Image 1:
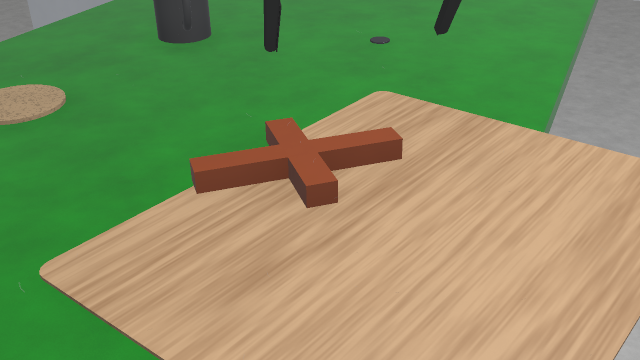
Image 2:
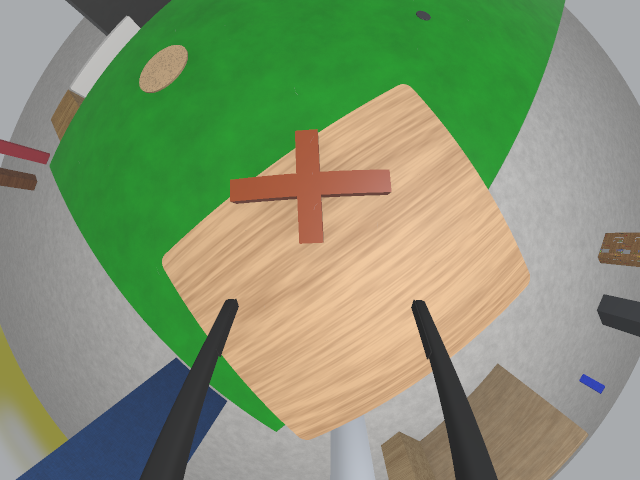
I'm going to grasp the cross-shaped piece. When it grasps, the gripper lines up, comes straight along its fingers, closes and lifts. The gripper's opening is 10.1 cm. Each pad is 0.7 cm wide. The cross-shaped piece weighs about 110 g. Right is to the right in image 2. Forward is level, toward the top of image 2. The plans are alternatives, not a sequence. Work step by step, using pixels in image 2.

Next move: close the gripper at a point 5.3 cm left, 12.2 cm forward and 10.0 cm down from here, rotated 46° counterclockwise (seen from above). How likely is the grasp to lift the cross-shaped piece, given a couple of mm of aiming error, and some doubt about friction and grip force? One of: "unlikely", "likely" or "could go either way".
Open fingertips: [238, 189] and [308, 119]
Their height above the table: 3.3 cm
Way in: clear.
Between the pads: nothing. They close 1.4 cm short of it.
Answer: unlikely

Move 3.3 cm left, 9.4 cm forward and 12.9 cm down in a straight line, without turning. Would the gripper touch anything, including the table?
Path of the gripper's tip: [324, 305] to [295, 185]
Height above the table: 13.3 cm to 0.4 cm
After 14.3 cm, a finger hits the cross-shaped piece at [249, 197].
Answer: Yes
